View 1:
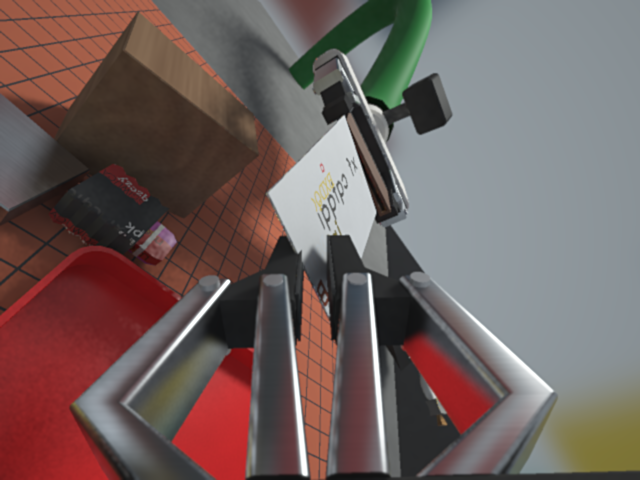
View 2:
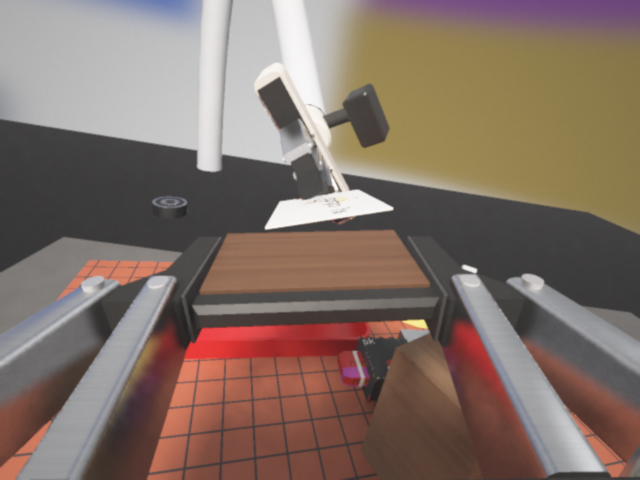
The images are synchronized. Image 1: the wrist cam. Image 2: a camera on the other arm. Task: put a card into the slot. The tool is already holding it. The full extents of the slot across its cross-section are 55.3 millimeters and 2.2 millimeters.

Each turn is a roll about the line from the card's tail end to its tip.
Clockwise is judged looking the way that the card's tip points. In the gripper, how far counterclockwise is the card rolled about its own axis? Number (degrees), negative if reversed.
22
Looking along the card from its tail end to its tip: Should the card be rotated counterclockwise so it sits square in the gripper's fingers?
No
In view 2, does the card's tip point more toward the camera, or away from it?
Toward
